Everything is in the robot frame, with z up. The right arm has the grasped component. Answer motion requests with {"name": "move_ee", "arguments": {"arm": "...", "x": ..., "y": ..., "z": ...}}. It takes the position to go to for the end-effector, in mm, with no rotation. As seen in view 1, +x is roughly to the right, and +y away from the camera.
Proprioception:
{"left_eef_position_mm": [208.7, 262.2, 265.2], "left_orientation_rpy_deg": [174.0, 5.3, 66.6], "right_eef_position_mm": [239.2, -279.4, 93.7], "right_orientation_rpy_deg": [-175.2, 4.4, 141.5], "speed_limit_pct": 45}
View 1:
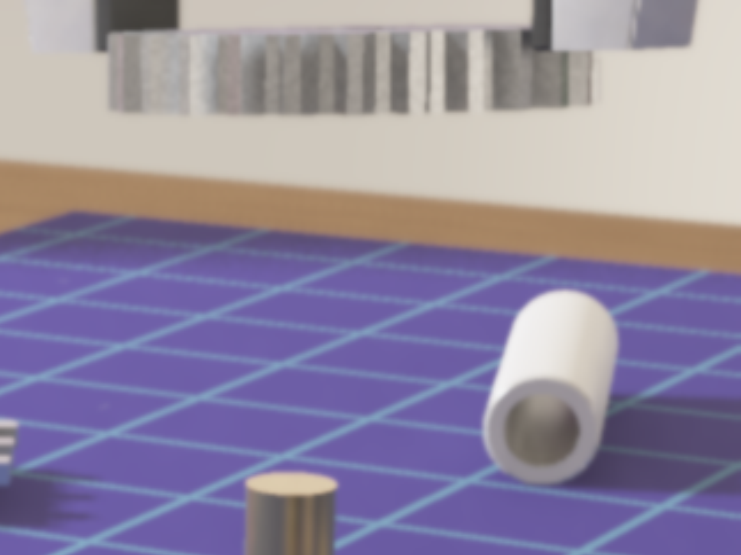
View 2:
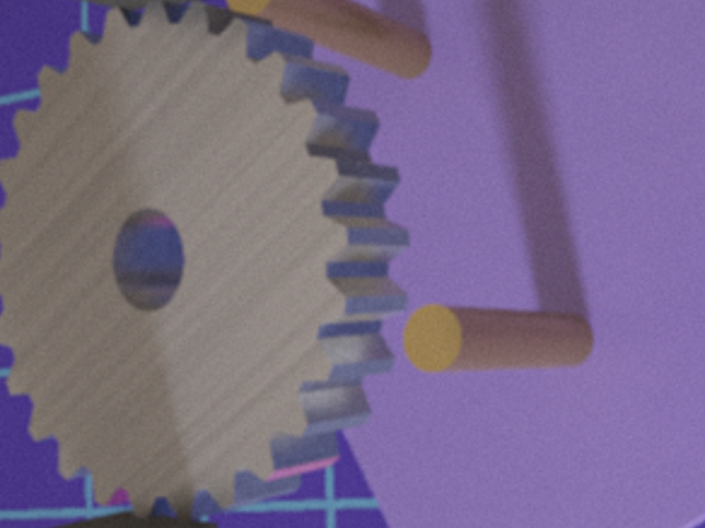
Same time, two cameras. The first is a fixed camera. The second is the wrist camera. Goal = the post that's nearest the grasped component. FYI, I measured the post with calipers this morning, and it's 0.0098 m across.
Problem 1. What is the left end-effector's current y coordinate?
262.2
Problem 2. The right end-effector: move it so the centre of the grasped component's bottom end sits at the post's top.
{"name": "move_ee", "arguments": {"arm": "right", "x": 234.7, "y": -272.5, "z": 51.4}}
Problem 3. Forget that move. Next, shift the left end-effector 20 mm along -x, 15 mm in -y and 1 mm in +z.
{"name": "move_ee", "arguments": {"arm": "left", "x": 188.7, "y": 247.2, "z": 266.2}}
